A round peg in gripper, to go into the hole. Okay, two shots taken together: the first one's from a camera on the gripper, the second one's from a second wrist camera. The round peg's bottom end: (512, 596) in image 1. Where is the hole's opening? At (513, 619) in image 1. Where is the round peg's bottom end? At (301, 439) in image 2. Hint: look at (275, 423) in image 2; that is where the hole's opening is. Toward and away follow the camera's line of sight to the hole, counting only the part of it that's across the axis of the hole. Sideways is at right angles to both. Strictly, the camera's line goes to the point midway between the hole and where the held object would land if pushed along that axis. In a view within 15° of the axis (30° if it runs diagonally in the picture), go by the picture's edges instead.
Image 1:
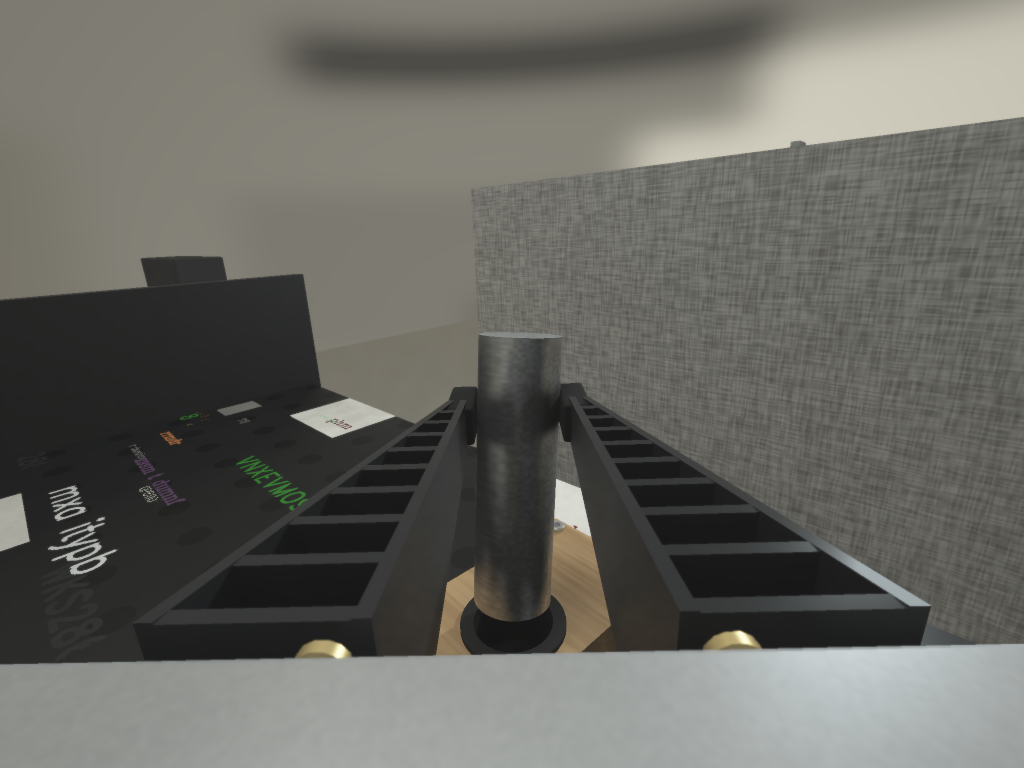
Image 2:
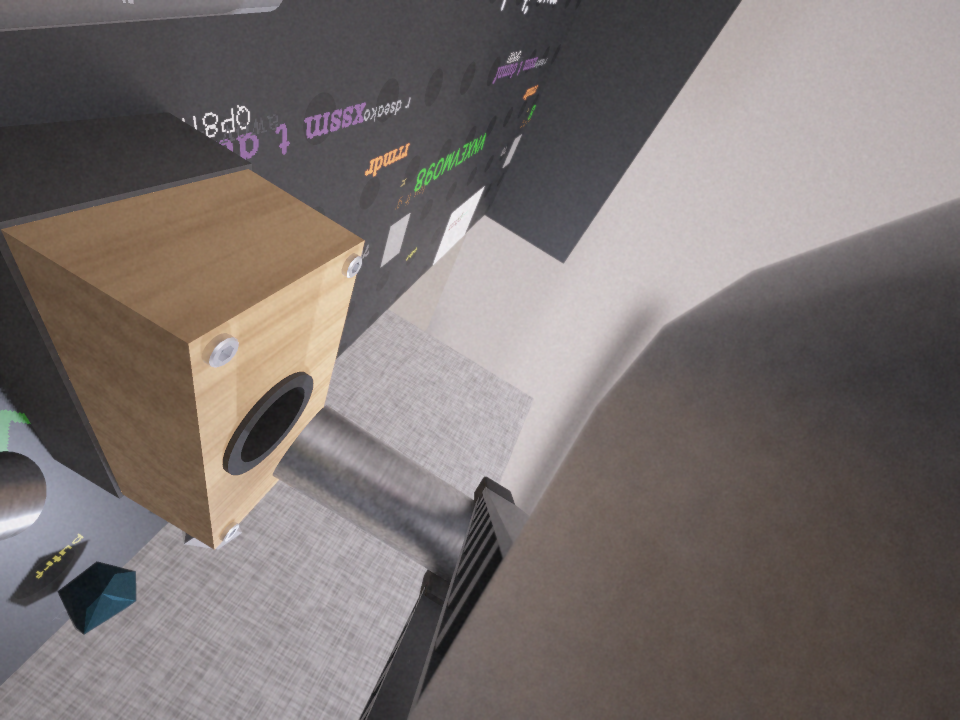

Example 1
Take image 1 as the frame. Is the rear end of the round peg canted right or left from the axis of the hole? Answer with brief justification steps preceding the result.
Tip at (512, 596)
50 mm back along its center line: (516, 446)
If it were straight, that would be at (506, 454)
The difference has a component of 11.2 px right
At about 3.37 px/mm, that's 11.2 / 3.37 = 3.3 mm
Its rear end leans asin(3.3 / 50) = 4° that way, so its tip points left
Answer: Right
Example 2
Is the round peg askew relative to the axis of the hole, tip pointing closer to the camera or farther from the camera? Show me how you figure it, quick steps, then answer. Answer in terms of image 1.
If it were straight, the round peg would be seen about 49° from end-on
It's seen about 57° from end-on
Its rear end leans 57 - 49 = 8° farther from the camera, so its tip points closer to the camera
Answer: Closer
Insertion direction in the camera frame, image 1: [0.04, 0.95, 0.30]
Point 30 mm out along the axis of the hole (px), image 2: (360, 475)
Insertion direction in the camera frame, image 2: [-0.85, -0.52, -0.01]
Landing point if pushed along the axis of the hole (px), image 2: (275, 423)
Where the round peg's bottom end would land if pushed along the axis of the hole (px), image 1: (513, 619)
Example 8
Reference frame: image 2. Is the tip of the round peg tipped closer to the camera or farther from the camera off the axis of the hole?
Closer
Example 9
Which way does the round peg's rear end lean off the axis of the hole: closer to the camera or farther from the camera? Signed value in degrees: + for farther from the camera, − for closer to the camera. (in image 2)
9
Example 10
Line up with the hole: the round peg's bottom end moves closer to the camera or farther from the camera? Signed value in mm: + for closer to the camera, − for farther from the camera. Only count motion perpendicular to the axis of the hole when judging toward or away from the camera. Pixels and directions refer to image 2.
0.1
